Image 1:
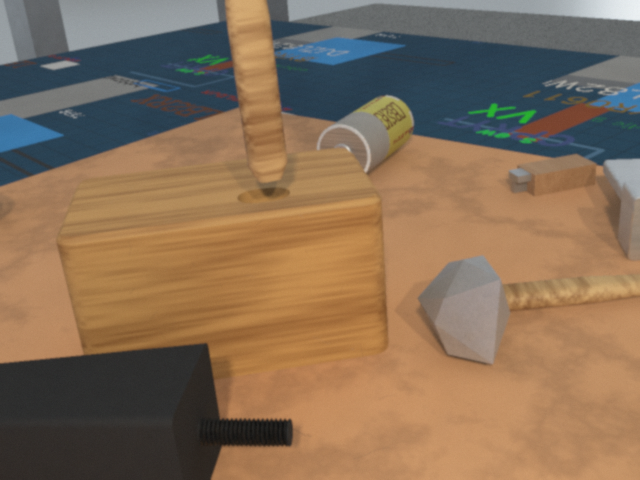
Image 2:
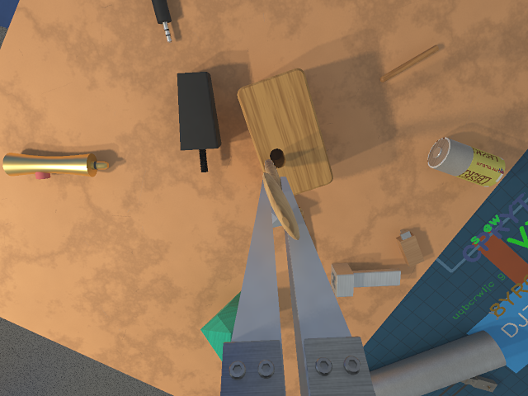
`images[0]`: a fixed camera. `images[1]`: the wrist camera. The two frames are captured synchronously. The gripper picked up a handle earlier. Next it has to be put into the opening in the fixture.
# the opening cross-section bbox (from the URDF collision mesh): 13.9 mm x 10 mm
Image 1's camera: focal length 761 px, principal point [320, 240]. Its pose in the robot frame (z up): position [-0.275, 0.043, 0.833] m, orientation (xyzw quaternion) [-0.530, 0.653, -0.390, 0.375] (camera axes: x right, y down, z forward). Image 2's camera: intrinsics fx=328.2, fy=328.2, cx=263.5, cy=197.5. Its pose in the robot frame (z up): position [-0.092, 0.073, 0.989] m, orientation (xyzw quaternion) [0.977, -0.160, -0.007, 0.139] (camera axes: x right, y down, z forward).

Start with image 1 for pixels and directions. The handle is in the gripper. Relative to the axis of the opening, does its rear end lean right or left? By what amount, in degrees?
left, 1.4 deg

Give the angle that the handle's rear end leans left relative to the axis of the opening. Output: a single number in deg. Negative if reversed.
1.4

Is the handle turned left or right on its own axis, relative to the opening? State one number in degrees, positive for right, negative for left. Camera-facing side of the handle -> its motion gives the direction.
10.1

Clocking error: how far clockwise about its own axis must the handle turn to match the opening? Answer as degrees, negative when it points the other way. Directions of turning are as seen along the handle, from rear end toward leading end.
10.1

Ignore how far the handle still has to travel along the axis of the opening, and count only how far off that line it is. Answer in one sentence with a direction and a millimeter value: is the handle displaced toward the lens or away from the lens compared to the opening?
It is displaced 7 mm toward the lens.

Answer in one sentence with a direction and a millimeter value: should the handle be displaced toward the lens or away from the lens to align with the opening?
It should be displaced 7 mm away from the lens.

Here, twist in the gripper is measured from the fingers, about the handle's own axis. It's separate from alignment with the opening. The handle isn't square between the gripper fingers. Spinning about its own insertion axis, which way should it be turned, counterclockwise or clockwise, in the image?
clockwise

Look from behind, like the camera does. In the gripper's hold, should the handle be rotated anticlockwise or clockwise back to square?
It should be rotated clockwise by 26.6 degrees.

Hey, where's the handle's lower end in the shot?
[270, 179]

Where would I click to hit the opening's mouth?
[263, 195]

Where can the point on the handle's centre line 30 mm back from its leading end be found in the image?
[253, 59]

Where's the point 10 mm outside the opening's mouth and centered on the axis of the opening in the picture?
[259, 158]

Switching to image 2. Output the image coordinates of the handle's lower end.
[269, 165]

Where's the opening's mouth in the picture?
[277, 158]

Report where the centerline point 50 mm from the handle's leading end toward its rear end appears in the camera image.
[273, 179]

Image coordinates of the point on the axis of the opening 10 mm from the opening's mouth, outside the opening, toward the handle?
[278, 160]

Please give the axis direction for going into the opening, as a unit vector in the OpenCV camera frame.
[-0.03, -0.27, 0.96]

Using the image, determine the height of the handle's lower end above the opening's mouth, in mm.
7 mm

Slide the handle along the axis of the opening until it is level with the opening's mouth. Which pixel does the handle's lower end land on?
[269, 163]

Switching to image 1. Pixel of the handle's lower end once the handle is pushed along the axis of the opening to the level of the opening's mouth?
[272, 203]

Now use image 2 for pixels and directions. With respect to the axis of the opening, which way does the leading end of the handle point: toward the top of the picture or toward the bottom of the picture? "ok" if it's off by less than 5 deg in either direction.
ok

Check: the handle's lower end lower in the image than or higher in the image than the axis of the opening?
lower
